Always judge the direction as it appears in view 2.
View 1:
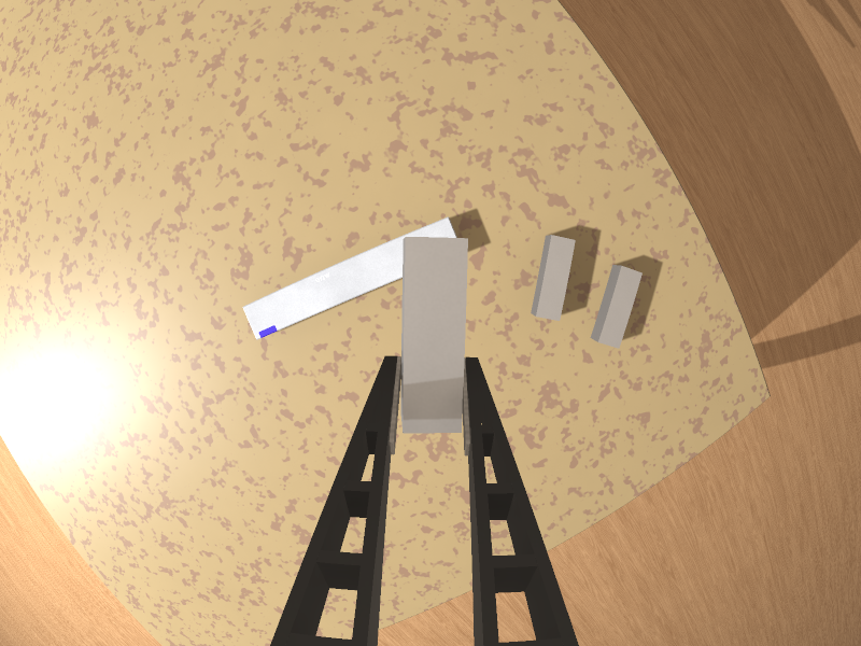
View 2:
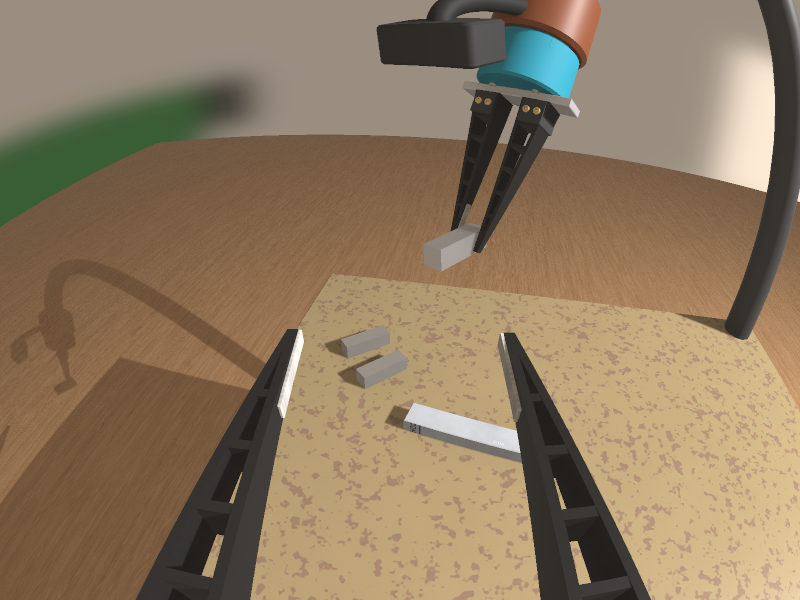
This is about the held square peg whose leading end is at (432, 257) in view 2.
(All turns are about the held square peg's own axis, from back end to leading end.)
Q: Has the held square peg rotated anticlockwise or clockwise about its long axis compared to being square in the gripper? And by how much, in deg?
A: Anticlockwise, 6 degrees
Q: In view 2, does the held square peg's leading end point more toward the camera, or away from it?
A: Toward
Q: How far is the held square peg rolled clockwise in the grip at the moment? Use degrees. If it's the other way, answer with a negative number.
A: -6
